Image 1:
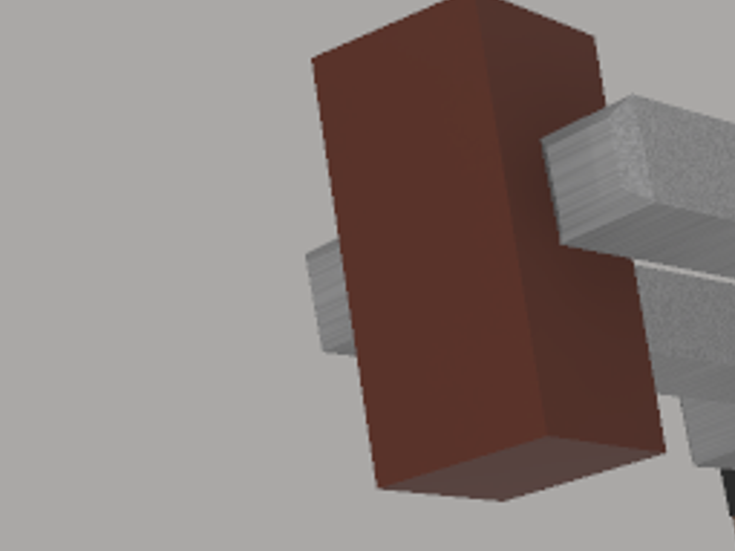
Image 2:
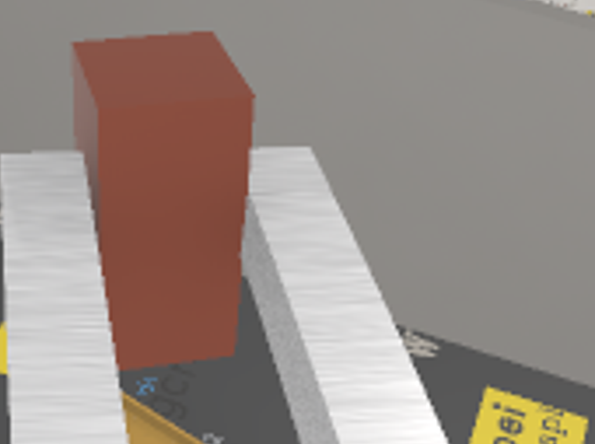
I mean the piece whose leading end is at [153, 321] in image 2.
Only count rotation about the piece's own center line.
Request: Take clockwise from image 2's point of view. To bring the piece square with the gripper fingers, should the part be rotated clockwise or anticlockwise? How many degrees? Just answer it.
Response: clockwise, 5.0°

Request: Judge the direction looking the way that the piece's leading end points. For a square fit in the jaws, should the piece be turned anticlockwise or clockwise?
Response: clockwise

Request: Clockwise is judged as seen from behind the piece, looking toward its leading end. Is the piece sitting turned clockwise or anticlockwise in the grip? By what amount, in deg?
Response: anticlockwise, 5.0°

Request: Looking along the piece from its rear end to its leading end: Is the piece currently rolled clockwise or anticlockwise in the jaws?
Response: anticlockwise
